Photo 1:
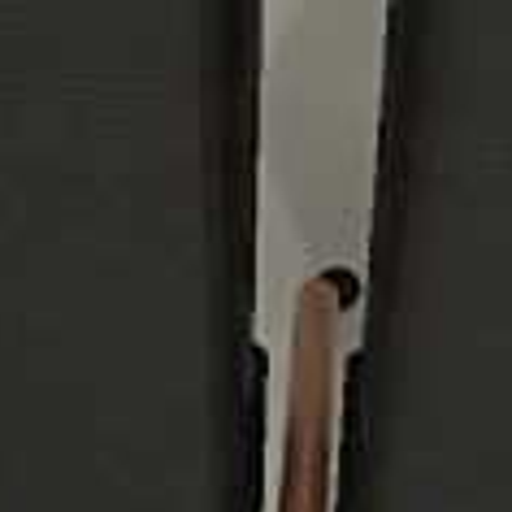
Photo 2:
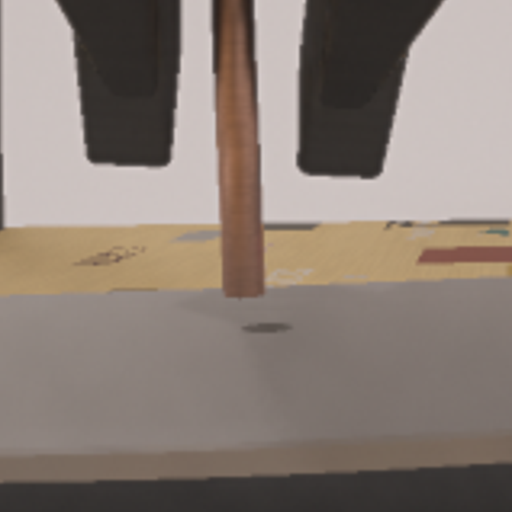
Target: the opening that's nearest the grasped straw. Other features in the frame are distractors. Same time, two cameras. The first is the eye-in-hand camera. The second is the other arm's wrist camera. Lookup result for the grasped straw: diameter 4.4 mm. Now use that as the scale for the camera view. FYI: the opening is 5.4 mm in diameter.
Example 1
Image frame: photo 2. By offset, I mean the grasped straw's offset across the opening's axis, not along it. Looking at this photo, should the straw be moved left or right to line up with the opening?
It should be moved right.
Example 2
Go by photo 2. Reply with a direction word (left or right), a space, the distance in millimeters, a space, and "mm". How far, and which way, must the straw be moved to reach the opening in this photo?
right 2.2 mm
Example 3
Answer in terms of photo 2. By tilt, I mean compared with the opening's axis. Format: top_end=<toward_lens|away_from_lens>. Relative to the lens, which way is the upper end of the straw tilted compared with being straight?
top_end=toward_lens
